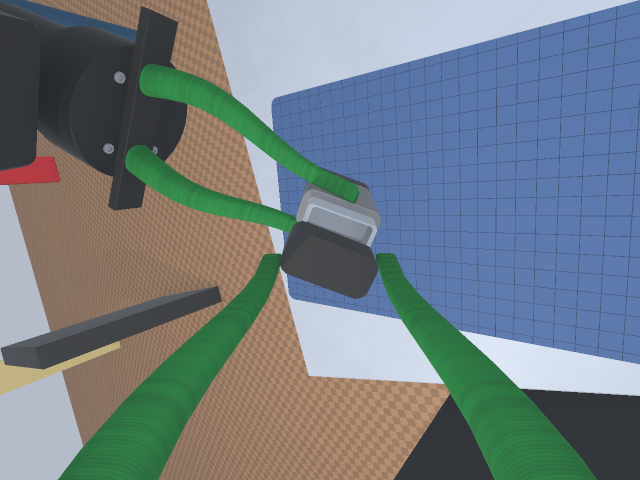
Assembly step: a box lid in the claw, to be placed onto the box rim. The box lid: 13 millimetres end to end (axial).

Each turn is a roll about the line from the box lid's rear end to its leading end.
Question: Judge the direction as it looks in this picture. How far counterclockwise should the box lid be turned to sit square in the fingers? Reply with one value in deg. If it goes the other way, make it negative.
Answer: 23.3
